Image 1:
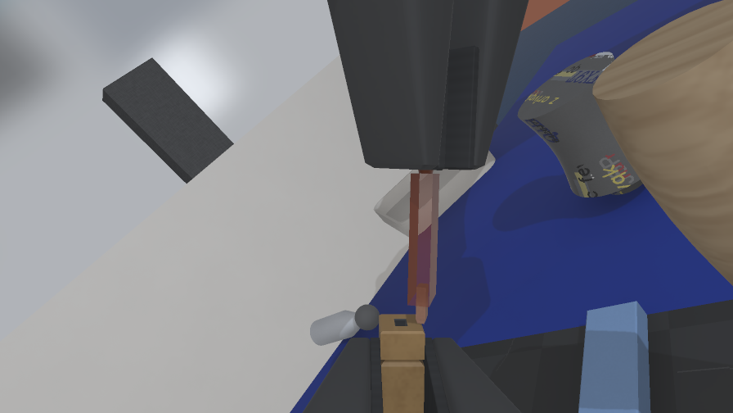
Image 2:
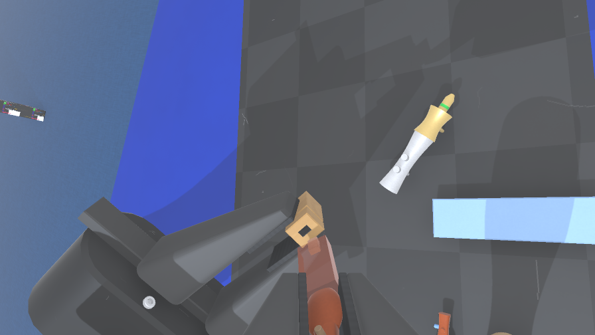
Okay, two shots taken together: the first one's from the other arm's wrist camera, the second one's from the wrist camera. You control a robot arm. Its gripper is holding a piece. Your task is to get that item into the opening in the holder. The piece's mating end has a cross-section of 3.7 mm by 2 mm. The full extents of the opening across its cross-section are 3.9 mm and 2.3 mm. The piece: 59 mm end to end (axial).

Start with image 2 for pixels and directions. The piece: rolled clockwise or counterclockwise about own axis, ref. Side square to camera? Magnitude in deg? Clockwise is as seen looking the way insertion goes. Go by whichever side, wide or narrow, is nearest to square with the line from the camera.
19 deg counterclockwise
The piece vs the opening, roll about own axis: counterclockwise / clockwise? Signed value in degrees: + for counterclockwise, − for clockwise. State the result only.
-16
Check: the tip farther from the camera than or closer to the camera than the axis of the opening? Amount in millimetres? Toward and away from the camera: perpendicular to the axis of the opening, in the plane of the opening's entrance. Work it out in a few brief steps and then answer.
Image 2: tip at (313, 239), opening at (304, 231)
Image 1: tip at (421, 321), opening at (400, 322)
Let g be the gap along the axis, d the offset away from image 2's camera, and s the offset to the right in image 2
s ≈ 2.8 mm
In image 2 it looks 3.2 mm out along the axis: 0.44 g + 0.9 d - 0.02 s = 3.2
In image 1 it looks 0.3 mm out along the axis: 0.94 g - 0.21 d + 0.28 s = 0.3
Solving: g = 0.3 mm, d = 3.5 mm
Answer: 3.5 mm farther
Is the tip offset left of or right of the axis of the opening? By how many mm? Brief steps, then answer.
Tip at (313, 239), opening at (304, 231)
Gap along the axis ≈ 0.2 mm
Pushed straight in, it lands at (313, 239)
Its miss has a component of 8.0 px right
Scale that way ≈ 2.81 px/mm
Offset = 8.0 / 2.81 = 2.8 mm
Answer: 2.8 mm right
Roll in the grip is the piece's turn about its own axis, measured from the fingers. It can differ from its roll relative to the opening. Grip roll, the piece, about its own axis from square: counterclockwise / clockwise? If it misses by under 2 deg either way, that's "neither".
counterclockwise
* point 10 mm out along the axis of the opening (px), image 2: (305, 244)
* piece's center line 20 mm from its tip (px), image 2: (317, 270)
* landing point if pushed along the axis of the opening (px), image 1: (421, 322)
